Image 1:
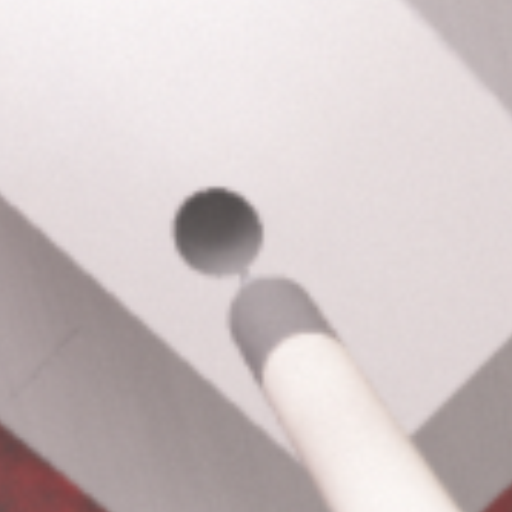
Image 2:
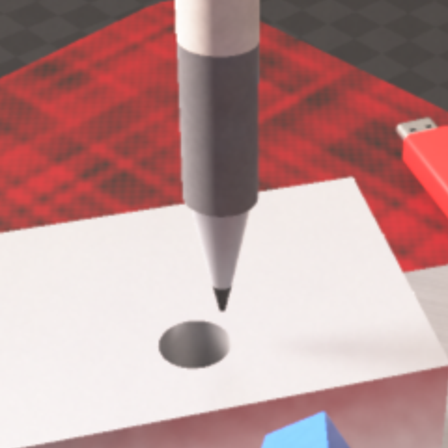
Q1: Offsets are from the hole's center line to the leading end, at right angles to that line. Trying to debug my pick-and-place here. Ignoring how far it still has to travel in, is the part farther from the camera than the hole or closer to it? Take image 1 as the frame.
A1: Farther
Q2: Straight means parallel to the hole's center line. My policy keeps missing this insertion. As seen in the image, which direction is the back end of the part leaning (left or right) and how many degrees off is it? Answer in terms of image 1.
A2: Right, 5 degrees
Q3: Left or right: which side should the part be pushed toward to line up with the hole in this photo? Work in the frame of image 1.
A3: left
